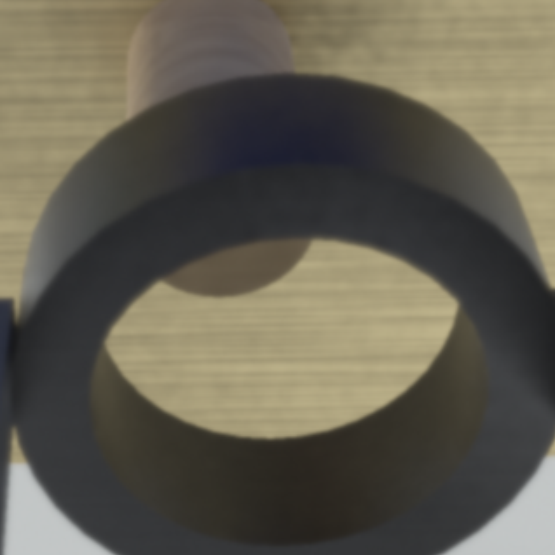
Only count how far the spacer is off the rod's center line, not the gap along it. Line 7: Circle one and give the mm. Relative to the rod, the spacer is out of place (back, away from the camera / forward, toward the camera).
Back, away from the camera, 6 mm

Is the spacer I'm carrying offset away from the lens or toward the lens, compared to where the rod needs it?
It's offset away from the lens.

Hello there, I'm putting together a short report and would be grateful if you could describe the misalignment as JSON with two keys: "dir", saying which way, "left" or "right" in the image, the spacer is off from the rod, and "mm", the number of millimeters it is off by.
{"dir": "right", "mm": 3}

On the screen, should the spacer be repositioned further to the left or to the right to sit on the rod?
It should be repositioned further to the left.

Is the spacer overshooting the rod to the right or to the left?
right
